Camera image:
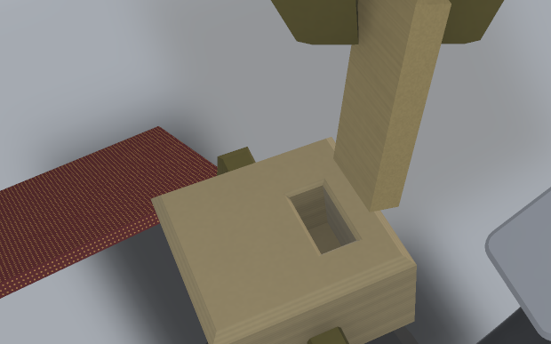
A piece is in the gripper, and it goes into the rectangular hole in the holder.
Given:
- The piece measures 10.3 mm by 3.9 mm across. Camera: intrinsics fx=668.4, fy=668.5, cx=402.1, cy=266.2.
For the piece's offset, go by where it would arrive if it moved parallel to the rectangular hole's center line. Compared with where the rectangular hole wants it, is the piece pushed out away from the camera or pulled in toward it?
Pulled in
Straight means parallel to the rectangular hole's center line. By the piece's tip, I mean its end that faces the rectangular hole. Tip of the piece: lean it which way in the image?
Right
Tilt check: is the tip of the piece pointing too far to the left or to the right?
left
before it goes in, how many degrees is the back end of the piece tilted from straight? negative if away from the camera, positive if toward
-7.0°
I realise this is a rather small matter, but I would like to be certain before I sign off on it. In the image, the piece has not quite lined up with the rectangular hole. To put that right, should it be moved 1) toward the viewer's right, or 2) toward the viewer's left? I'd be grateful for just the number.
2
